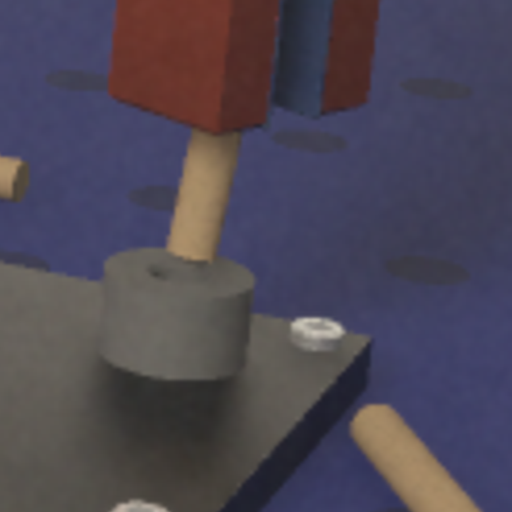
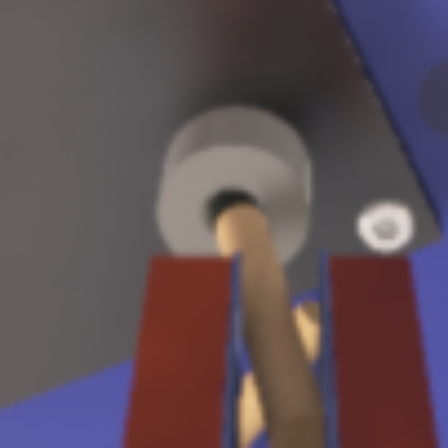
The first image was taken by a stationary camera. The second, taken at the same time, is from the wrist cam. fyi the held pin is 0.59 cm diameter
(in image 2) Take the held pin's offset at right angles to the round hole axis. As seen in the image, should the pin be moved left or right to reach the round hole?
Left
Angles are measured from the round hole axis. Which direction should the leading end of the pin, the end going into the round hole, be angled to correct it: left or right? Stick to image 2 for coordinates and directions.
right
